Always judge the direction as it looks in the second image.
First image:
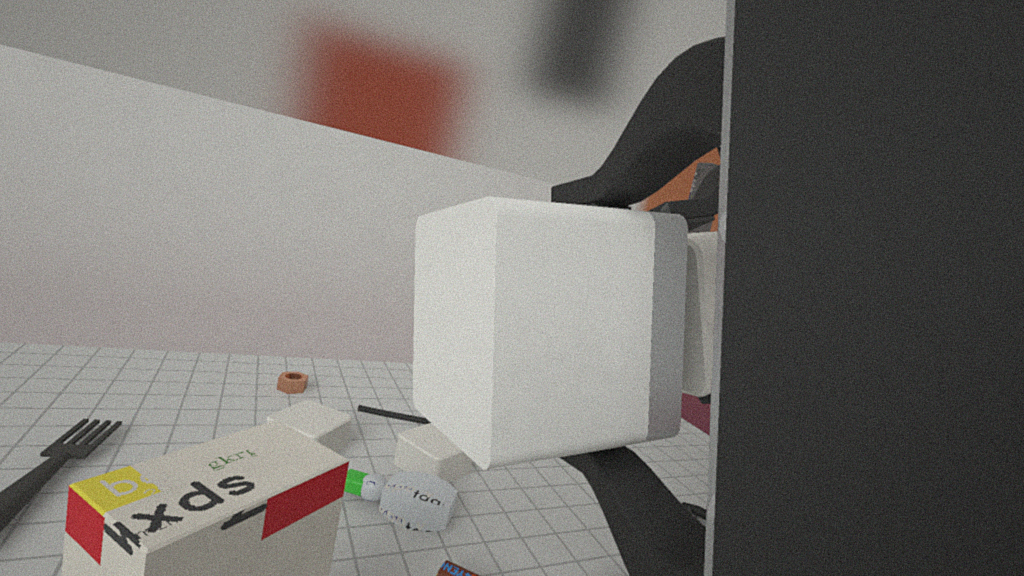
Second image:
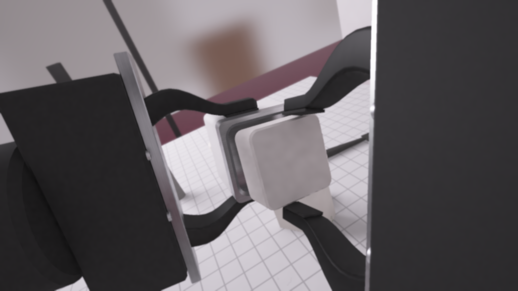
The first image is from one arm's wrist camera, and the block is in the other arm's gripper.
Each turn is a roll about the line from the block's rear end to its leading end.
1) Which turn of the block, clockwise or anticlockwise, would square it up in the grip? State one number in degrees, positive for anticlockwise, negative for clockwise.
-16.3
